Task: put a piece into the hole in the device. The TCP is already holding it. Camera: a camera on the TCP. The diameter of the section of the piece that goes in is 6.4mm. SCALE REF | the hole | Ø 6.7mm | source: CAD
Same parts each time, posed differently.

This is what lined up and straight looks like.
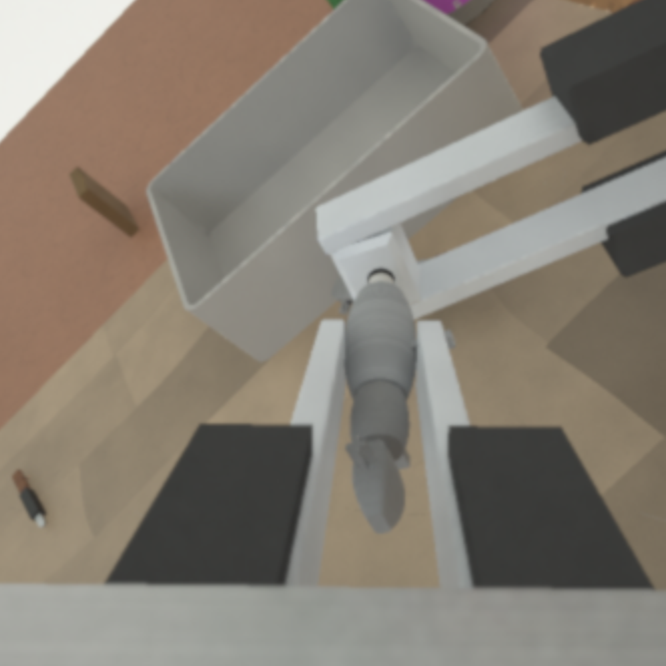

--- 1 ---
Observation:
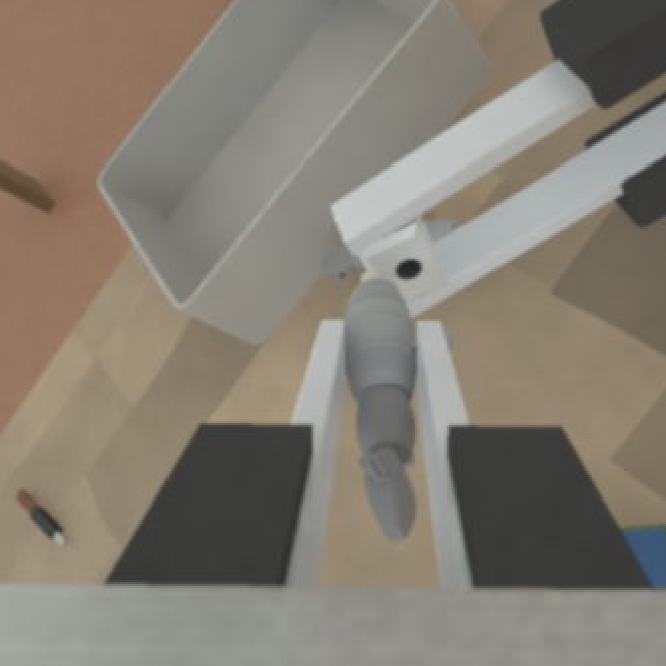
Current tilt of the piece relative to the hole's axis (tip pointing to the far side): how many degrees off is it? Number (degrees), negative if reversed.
3
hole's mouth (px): x=409, y=269
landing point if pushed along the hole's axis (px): x=373, y=274

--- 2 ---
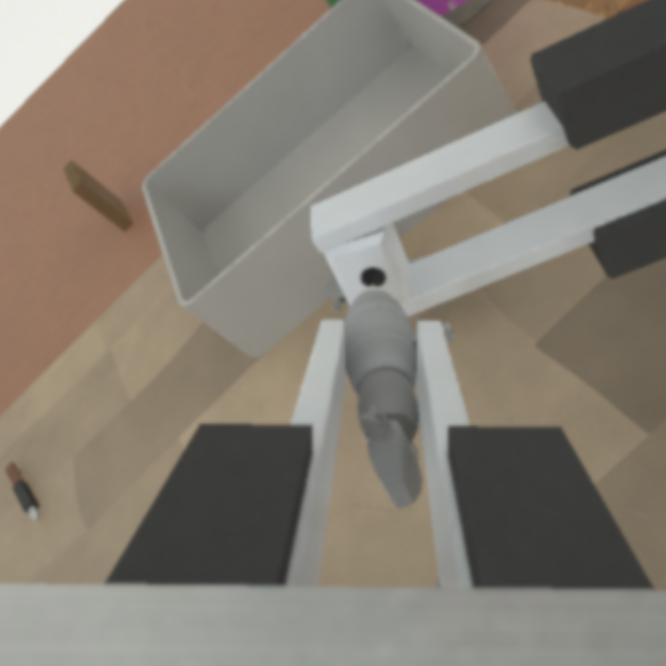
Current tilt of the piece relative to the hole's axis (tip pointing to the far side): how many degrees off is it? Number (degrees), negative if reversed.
10
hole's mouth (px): x=373, y=277
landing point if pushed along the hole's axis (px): x=372, y=283

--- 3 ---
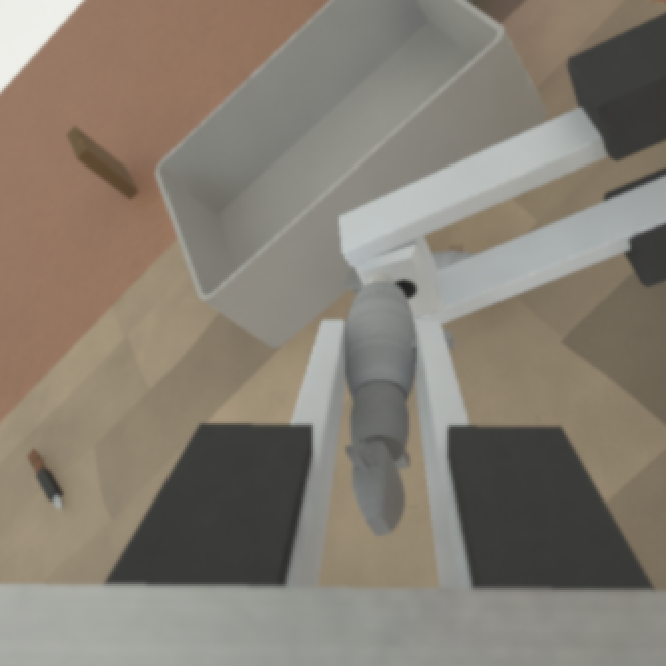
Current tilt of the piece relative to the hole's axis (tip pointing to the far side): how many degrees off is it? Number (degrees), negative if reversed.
3
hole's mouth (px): x=404, y=289
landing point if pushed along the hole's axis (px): x=381, y=280

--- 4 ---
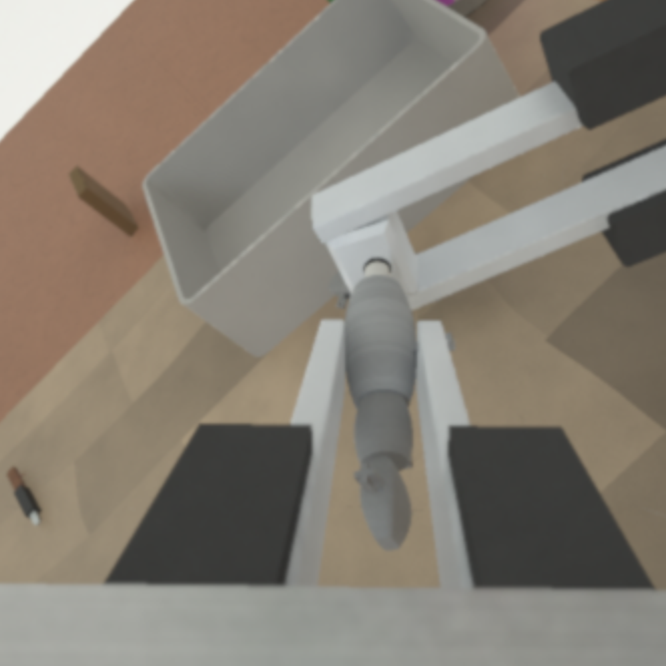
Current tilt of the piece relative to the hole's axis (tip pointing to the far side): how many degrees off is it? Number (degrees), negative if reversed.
-9
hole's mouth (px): x=377, y=268
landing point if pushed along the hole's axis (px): x=377, y=268

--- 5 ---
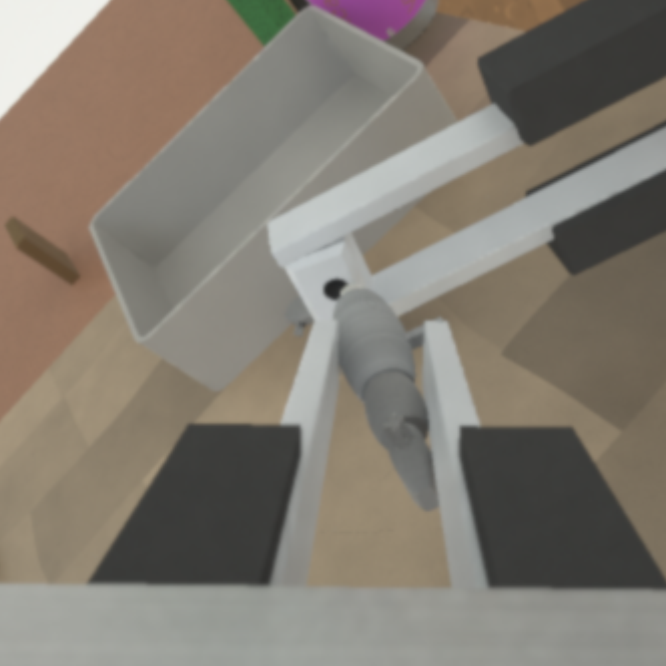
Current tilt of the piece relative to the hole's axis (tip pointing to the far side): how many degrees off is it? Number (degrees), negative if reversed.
4
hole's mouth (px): x=336, y=289
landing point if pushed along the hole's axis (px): x=352, y=290

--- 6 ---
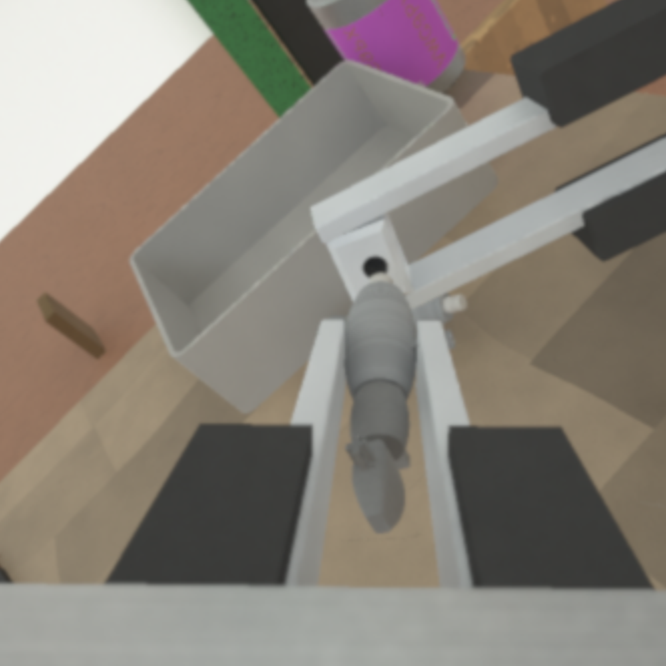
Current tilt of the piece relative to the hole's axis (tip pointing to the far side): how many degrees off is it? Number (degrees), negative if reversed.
-9
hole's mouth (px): x=375, y=267
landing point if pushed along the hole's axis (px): x=378, y=263
